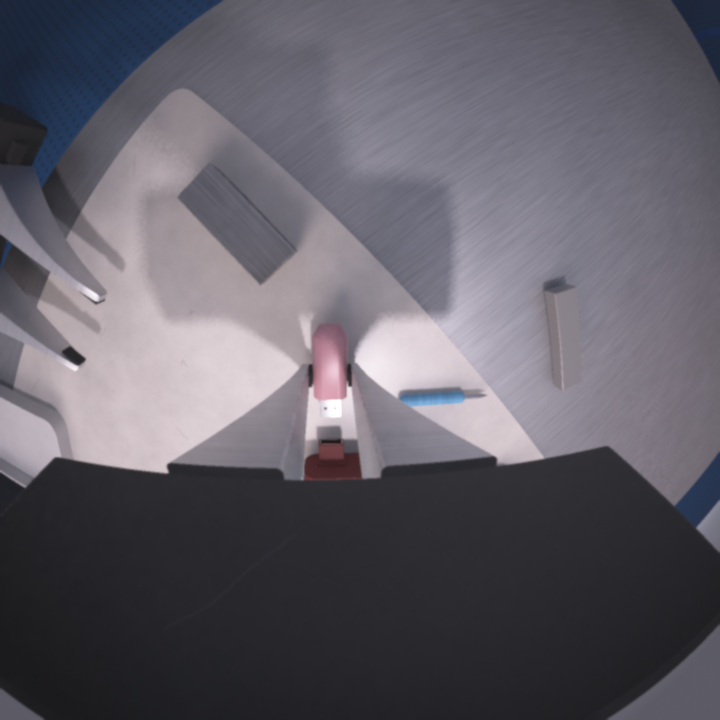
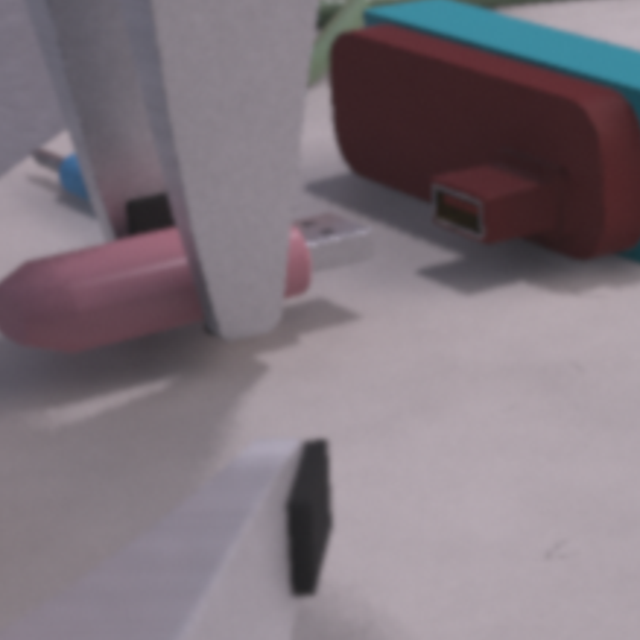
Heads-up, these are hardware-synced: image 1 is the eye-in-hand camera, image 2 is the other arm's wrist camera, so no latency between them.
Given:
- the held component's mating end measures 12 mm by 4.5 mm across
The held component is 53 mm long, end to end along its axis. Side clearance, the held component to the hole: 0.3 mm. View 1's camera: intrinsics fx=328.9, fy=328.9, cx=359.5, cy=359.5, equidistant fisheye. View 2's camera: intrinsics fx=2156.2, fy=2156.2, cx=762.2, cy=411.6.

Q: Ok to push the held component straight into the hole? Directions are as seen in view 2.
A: Yes. It's lined up and straight, so push it straight in.
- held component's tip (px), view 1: (330, 415)
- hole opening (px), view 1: (331, 441)
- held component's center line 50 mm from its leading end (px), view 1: (329, 330)
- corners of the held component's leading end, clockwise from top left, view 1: (320, 413), (341, 413), (341, 417), (320, 417)
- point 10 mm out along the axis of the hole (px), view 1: (330, 427)
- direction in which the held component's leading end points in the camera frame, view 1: [-0.02, 0.94, 0.34]
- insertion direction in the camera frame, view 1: [-0.02, 0.94, 0.34]
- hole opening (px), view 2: (457, 211)
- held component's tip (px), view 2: (352, 234)
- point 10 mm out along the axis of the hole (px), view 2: (401, 224)
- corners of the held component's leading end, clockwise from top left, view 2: (330, 211), (373, 229), (375, 258), (332, 240)
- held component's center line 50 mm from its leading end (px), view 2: (27, 311)
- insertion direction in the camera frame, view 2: [0.75, -0.25, 0.61]
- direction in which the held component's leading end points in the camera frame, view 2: [0.75, -0.25, 0.61]
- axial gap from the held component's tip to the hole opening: 18.5 mm
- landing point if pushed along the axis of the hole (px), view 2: (457, 210)
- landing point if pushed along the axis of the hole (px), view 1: (331, 441)
